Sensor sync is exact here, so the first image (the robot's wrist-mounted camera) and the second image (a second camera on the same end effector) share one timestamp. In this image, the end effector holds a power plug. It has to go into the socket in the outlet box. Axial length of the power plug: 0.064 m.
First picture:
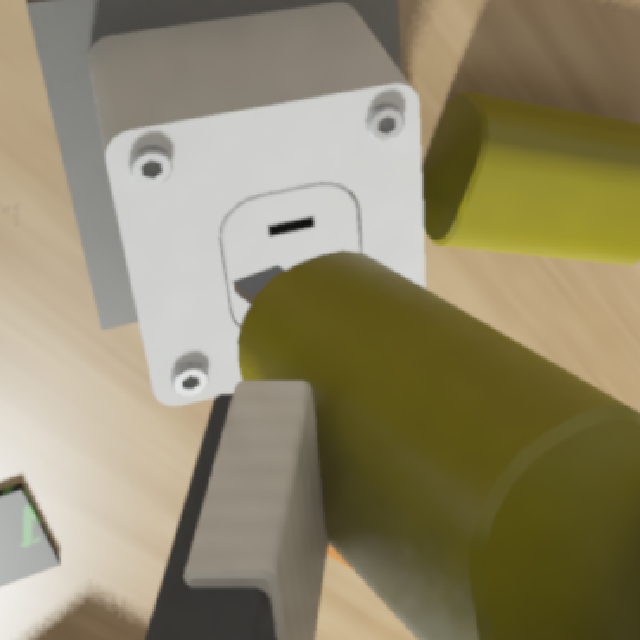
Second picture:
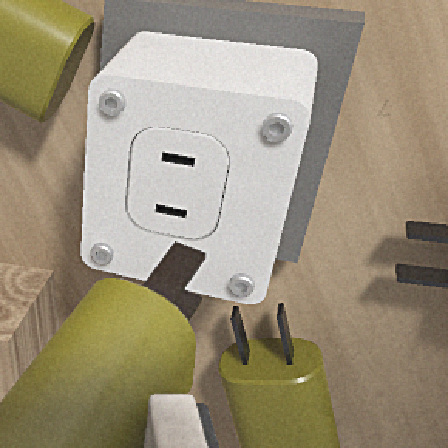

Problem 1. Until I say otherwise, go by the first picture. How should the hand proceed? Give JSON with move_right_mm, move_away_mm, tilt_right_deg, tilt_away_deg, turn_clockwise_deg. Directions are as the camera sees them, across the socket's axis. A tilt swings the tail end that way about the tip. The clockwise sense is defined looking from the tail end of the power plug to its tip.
{"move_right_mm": 6.8, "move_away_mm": 7.9, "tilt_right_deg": -16, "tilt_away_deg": 11, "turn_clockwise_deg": 1}
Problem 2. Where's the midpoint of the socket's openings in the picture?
(295, 261)
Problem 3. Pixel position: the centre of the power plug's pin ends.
(264, 321)
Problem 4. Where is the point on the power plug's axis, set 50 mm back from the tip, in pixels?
(486, 501)
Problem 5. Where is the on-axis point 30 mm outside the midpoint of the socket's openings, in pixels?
(348, 393)
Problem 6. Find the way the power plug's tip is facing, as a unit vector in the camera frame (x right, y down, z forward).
[-0.57, -0.19, 0.79]
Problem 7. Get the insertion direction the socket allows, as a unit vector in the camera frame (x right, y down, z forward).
[-0.37, -0.47, 0.80]
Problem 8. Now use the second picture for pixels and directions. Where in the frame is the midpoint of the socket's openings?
(174, 185)
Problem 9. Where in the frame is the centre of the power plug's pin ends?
(189, 270)
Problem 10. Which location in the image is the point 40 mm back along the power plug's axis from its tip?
(76, 433)
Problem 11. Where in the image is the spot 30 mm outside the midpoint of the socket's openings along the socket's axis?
(138, 262)
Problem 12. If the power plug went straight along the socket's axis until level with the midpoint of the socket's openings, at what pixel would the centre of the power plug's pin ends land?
(207, 219)
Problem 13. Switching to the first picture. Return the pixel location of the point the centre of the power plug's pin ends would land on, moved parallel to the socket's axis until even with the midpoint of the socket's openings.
(236, 237)
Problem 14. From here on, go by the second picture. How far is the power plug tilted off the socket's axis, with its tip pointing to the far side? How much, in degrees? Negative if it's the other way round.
-16
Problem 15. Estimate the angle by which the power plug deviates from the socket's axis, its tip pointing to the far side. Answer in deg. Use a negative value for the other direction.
-16
